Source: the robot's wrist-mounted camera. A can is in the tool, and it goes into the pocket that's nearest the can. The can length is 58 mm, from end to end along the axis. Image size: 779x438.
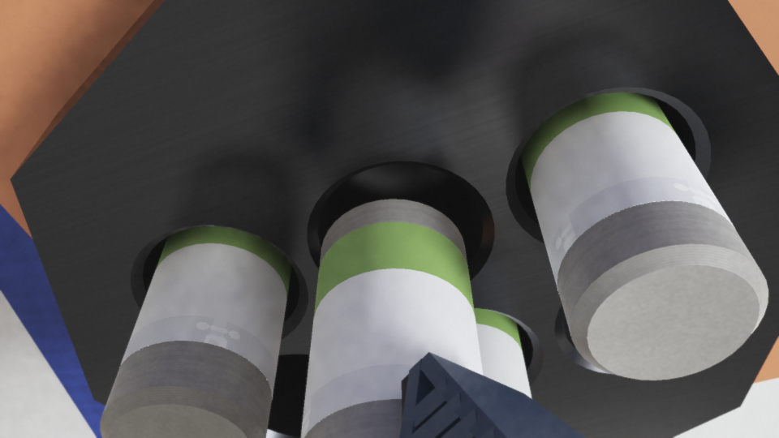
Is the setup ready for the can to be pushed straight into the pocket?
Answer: Yes. It's lined up and straight, so push it straight in.
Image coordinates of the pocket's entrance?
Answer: (400, 239)
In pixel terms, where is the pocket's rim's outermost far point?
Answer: (401, 298)
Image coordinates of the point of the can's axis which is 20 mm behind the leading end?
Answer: (394, 325)
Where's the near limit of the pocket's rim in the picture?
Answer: (399, 170)
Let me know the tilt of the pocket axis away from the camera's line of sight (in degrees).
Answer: 40
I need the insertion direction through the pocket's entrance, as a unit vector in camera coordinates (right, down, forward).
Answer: [0.00, -0.62, 0.78]
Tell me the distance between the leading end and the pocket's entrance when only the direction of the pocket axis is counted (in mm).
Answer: 2.4
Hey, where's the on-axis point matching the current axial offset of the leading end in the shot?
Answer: (400, 247)
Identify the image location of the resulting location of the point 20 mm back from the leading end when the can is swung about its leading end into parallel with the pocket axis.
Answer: (394, 325)
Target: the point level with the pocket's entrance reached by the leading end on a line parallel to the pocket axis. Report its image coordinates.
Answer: (393, 242)
